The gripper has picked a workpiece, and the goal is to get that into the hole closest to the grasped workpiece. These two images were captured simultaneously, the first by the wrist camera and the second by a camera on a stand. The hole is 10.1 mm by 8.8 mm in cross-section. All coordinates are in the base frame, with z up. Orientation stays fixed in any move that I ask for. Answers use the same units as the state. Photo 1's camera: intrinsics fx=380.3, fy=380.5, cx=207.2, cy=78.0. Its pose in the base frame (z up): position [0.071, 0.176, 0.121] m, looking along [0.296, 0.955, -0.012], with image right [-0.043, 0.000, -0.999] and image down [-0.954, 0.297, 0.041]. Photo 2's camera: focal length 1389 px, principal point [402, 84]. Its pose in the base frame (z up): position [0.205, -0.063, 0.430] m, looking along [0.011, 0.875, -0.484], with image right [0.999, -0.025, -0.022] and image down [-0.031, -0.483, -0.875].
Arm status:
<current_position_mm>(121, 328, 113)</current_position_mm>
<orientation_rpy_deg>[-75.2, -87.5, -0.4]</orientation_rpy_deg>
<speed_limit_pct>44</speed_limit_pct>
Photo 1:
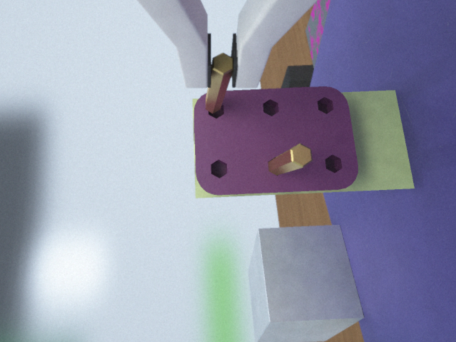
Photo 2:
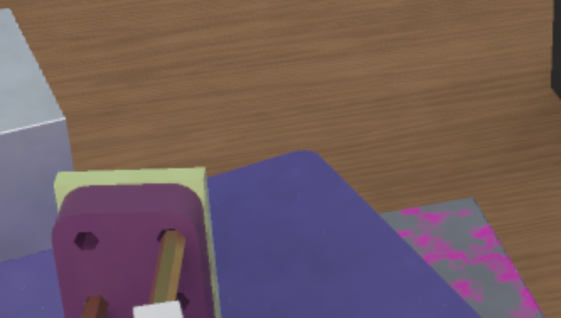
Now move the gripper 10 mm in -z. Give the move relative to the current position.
(0, 0, -10)
